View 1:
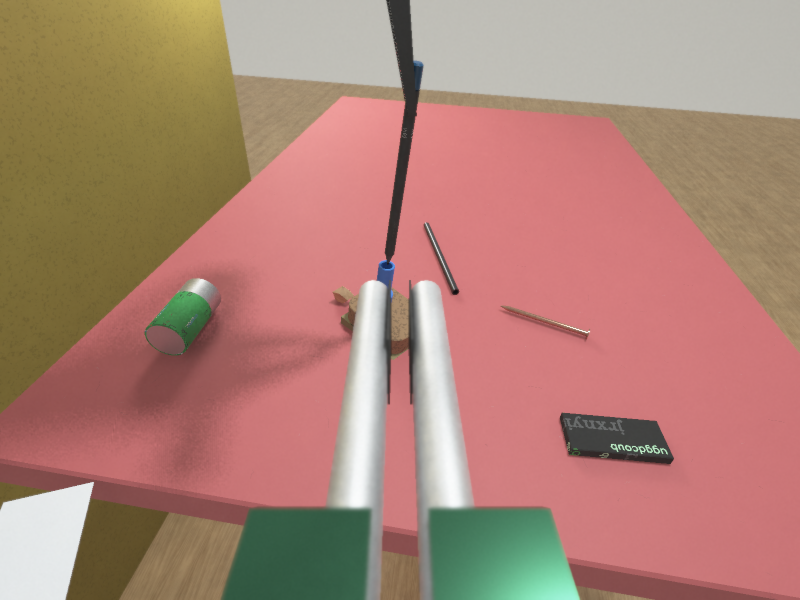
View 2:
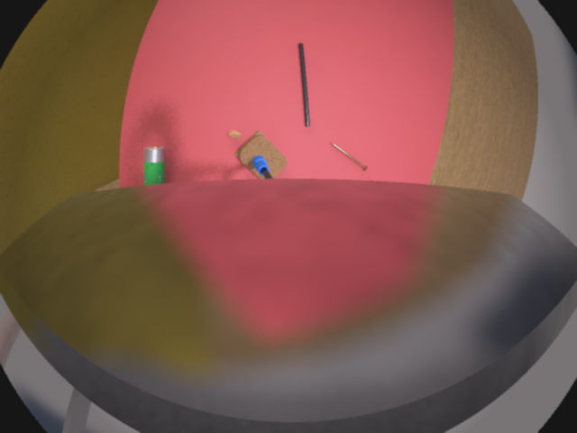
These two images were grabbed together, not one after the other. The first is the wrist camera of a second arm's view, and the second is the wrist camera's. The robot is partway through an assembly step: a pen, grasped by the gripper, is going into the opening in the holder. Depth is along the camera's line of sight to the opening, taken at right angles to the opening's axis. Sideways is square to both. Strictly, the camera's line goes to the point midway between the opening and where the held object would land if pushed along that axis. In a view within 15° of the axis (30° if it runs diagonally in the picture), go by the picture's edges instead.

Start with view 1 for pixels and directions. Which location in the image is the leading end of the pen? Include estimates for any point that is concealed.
x=387, y=264

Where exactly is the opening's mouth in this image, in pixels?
x=386, y=265

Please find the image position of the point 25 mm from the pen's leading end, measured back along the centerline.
x=391, y=237

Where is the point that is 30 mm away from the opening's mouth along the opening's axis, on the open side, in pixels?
x=391, y=232

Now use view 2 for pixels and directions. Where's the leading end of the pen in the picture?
x=264, y=170

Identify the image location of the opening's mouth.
x=264, y=170

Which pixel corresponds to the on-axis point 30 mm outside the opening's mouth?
x=268, y=178

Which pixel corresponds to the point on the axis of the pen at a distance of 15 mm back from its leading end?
x=266, y=174

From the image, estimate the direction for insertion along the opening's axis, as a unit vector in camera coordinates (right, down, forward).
[-0.28, -0.47, 0.84]

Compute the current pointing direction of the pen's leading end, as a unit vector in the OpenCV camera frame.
[-0.28, -0.47, 0.84]

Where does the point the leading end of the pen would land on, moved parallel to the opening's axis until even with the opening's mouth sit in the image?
x=264, y=170

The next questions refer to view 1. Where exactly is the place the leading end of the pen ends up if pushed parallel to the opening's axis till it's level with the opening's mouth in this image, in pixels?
x=387, y=265
